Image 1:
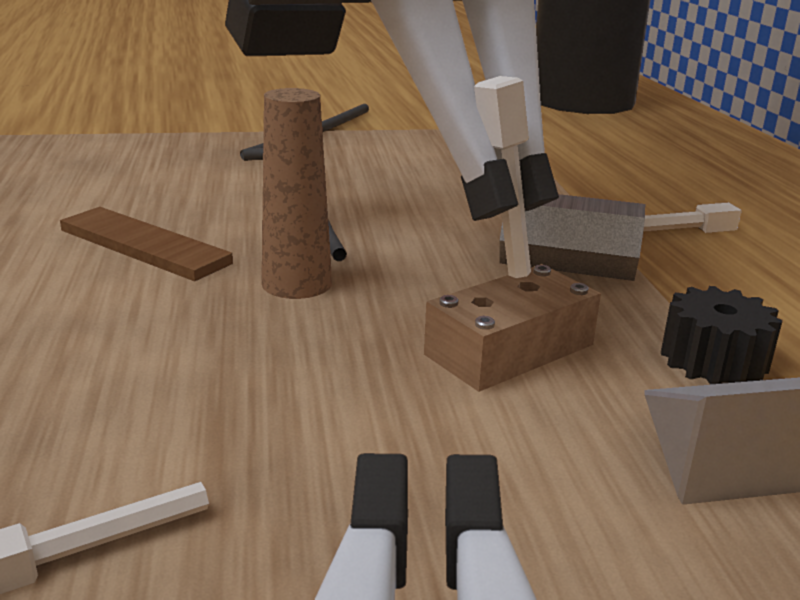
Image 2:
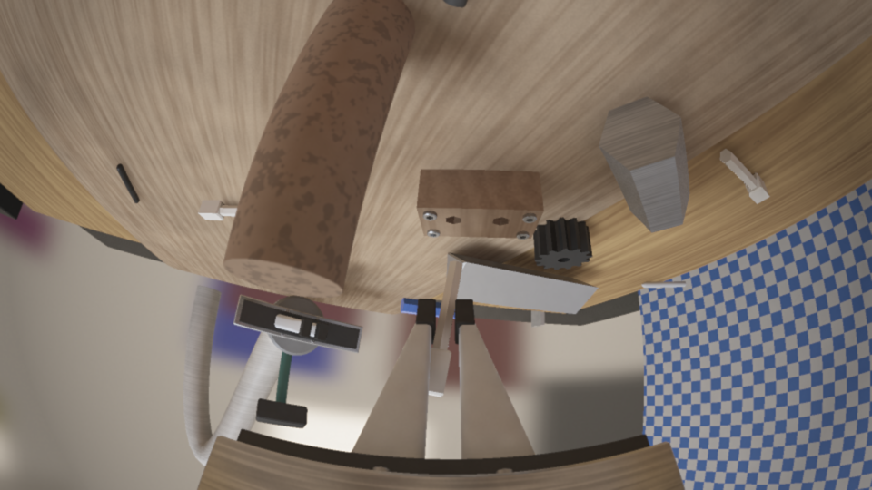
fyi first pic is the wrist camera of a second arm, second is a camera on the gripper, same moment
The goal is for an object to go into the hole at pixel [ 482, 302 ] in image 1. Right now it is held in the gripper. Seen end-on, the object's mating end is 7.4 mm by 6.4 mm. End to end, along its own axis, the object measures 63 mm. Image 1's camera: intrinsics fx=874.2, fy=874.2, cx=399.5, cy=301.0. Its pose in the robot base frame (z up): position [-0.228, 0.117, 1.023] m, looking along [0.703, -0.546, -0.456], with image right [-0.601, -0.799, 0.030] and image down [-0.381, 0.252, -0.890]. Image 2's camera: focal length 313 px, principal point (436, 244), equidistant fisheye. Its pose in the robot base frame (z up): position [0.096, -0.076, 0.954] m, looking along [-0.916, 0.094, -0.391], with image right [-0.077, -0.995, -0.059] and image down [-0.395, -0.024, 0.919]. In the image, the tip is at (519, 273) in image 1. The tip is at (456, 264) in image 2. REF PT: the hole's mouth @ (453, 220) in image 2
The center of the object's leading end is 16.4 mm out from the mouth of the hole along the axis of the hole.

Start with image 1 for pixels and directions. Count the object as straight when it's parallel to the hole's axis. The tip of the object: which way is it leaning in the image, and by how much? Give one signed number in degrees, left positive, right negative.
-11°
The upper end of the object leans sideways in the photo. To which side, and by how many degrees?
Left, 11°
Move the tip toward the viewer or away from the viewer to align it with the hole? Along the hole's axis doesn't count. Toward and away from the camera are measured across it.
Away
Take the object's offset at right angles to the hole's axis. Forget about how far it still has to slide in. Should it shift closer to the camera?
No
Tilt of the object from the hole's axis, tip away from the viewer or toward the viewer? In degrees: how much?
1° toward
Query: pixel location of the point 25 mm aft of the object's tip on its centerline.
(511, 200)
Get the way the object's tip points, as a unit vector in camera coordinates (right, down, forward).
[0.16, 0.90, 0.41]
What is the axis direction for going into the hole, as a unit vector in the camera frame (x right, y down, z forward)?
[-0.03, 0.89, 0.46]
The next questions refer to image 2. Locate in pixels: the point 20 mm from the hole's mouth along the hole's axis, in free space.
(451, 260)
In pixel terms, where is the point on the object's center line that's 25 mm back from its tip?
(447, 312)
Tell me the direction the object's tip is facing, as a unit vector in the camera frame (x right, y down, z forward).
[0.19, -0.84, 0.51]
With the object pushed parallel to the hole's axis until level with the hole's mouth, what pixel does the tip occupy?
(457, 233)
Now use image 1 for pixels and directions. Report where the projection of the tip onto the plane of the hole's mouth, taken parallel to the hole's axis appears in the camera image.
(515, 317)
